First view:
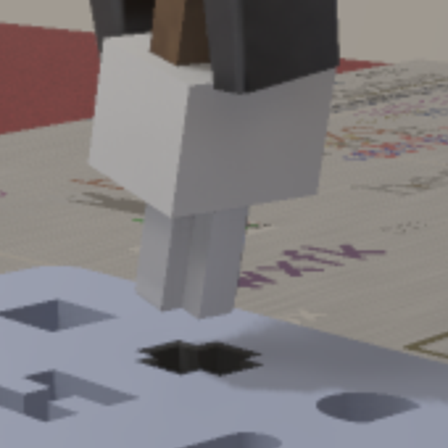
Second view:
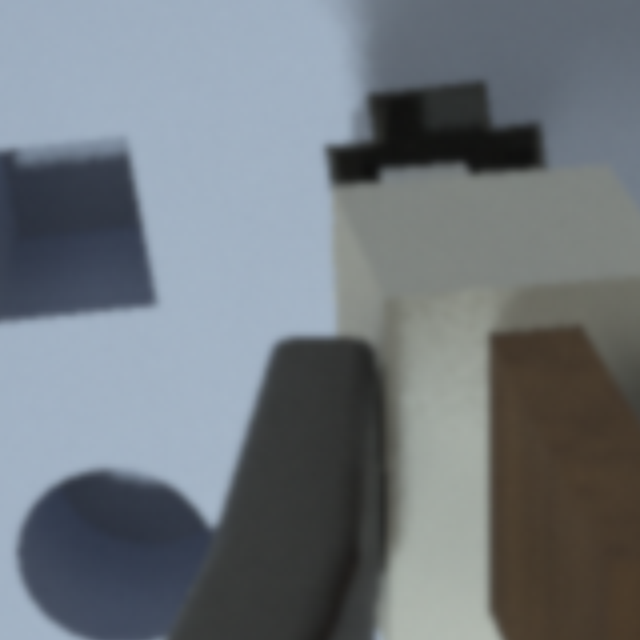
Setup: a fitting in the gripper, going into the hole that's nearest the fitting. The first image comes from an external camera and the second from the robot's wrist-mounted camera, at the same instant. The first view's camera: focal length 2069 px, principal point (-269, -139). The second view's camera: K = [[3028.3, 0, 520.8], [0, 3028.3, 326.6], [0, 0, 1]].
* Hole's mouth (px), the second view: (440, 189)
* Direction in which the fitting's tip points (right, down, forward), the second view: [-0.22, -0.40, 0.89]
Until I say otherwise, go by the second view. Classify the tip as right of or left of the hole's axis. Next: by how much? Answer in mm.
Left, 0.8 mm
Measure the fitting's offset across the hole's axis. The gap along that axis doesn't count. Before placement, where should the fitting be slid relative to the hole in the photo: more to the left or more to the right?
It should be slid more to the right.
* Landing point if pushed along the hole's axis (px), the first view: (186, 357)
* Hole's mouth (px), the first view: (198, 357)
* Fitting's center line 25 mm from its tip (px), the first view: (209, 125)
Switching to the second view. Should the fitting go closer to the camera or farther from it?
Closer
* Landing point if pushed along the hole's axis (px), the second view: (427, 207)
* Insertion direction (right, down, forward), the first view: [0.03, 1.00, 0.04]
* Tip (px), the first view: (185, 296)
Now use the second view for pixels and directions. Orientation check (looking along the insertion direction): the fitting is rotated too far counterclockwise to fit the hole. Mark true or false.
False
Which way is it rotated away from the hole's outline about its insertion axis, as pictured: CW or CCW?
CW
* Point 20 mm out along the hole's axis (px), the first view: (196, 211)
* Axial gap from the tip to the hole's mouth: 8.4 mm
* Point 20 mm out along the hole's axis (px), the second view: (428, 296)
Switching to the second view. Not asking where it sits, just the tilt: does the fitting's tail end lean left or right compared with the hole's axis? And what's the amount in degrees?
Right, 14 deg
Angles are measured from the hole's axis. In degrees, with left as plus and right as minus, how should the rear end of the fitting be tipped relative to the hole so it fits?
+14°
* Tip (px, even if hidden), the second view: (421, 250)
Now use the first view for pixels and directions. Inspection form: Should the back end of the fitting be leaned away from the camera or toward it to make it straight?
The back end should be leaned 11° away from the camera.
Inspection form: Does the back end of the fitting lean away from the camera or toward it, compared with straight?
The back end leans 11° toward the camera.
